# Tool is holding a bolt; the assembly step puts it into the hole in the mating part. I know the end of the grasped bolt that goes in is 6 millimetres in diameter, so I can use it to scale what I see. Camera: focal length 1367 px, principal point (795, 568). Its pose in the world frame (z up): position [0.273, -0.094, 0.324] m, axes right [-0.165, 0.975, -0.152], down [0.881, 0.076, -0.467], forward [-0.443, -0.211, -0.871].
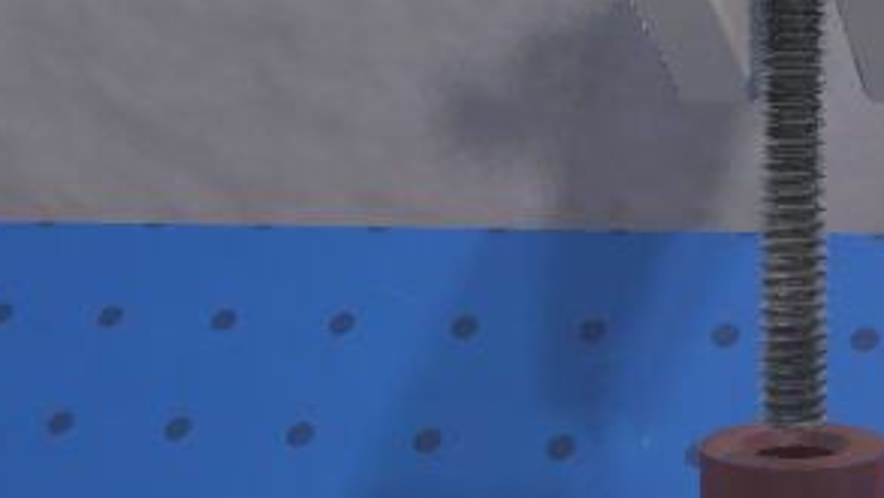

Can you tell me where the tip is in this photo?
(793, 422)
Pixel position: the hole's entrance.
(795, 443)
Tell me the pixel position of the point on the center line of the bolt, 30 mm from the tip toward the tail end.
(793, 48)
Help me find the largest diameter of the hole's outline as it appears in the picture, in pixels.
87 px
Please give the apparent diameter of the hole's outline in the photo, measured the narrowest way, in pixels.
22 px
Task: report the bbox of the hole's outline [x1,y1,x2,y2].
[752, 432, 838, 454]
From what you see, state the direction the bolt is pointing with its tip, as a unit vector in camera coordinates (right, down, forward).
[0.00, 0.94, 0.34]
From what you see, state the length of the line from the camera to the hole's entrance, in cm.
11.9 cm
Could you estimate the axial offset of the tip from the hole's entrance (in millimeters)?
2 mm
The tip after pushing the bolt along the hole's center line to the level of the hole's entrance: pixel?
(793, 443)
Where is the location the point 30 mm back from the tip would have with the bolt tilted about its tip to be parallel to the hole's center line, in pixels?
(793, 48)
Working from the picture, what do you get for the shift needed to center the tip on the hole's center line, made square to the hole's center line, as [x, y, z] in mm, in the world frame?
[0.0, 0.1, 0.0]
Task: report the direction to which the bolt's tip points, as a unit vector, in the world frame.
[0.68, 0.00, -0.73]
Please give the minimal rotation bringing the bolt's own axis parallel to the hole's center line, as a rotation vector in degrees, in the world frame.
[0, 0, 0]
